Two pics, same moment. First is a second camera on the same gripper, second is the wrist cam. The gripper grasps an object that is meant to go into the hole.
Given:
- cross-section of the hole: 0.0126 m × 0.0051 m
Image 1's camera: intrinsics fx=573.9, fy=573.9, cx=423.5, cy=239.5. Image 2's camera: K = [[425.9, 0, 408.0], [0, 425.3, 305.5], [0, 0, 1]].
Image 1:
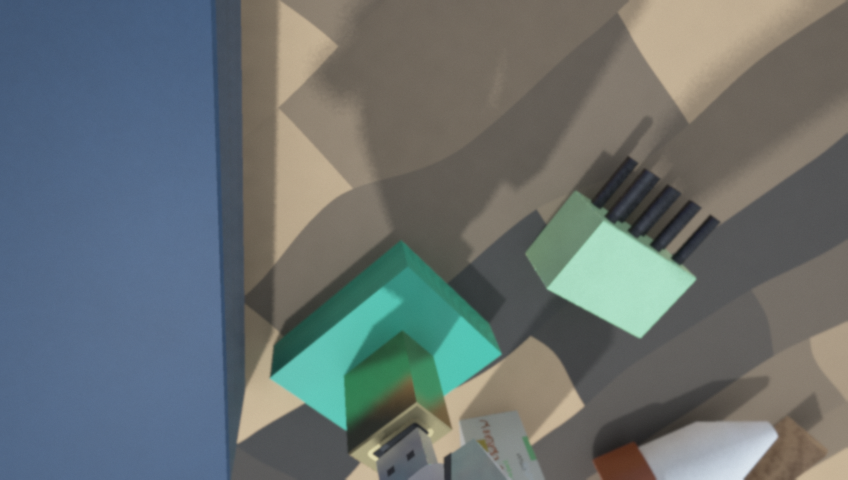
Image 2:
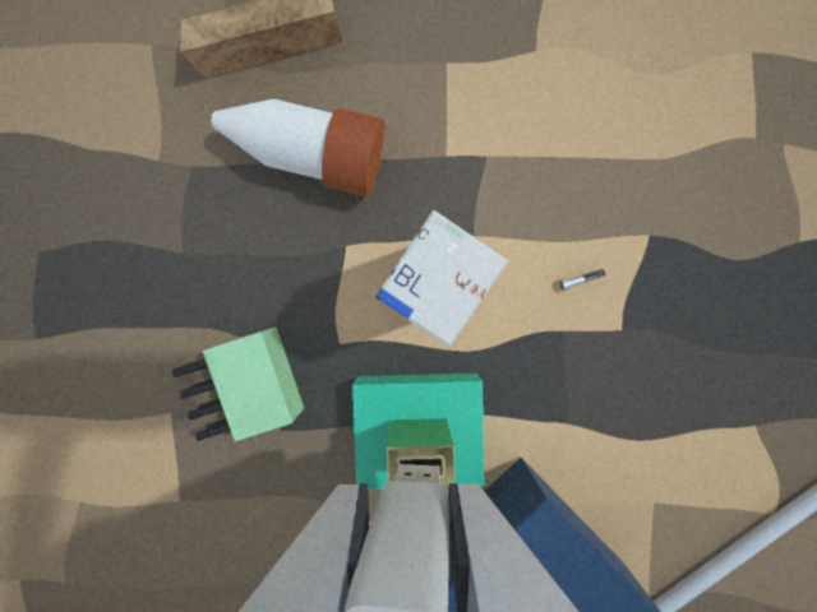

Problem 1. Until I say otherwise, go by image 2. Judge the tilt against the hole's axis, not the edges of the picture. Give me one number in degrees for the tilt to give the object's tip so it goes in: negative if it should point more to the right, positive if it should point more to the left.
+6°
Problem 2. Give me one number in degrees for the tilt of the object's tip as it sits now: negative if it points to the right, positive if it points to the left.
-6°
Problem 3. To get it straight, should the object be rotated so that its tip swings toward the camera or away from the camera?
Away from the camera
